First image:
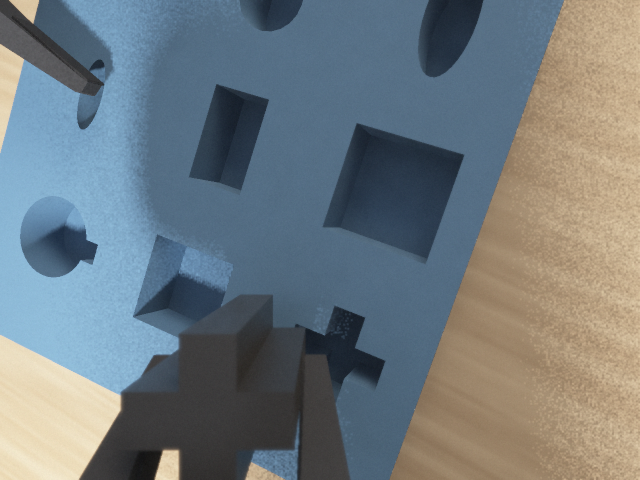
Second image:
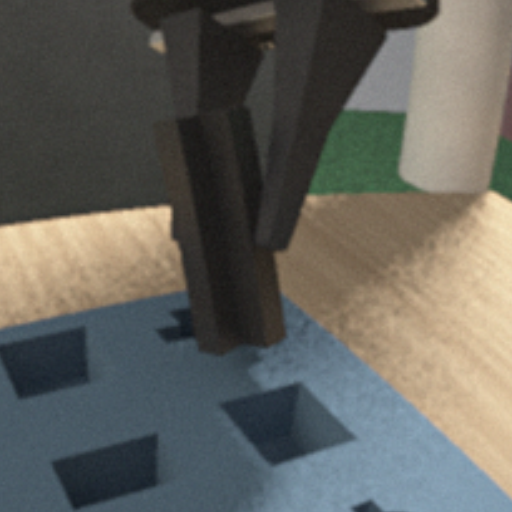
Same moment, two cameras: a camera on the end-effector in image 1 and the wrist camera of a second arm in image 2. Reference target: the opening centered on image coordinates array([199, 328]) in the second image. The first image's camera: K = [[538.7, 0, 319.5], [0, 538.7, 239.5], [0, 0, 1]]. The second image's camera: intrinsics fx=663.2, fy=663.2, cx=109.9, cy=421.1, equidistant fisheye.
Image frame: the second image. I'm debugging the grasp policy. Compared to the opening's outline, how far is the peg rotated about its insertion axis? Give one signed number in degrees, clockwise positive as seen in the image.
-19°
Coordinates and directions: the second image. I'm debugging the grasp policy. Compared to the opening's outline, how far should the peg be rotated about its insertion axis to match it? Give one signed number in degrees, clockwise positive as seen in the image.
19°
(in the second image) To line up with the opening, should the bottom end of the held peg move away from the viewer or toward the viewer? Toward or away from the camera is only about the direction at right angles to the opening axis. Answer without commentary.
away
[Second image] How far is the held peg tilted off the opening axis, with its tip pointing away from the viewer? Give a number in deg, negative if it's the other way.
-10
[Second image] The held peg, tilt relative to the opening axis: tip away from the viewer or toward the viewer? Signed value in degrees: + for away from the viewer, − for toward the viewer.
-10
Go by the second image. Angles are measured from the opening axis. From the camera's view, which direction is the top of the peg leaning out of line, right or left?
Left
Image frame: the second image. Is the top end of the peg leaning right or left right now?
Left
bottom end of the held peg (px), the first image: (256, 343)
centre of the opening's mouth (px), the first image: (334, 356)
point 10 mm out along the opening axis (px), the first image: (324, 365)
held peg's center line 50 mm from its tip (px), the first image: (226, 390)
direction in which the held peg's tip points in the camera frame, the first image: [0.00, 0.01, 1.00]
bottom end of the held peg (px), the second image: (241, 336)
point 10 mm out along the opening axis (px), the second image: (200, 302)
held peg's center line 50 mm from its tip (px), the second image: (212, 177)
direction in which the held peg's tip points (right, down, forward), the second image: [0.22, 0.87, 0.44]
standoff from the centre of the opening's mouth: 8.4 mm
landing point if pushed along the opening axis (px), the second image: (238, 359)
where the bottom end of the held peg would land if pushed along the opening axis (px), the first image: (267, 338)
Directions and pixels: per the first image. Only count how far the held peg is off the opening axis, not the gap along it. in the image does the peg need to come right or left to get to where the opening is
right
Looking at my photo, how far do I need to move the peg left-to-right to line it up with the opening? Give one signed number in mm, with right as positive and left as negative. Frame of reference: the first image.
+21.3 mm
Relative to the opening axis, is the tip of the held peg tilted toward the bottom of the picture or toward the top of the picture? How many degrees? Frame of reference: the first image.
down, 1 degree
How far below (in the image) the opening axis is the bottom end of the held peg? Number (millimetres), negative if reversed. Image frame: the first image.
-4.3
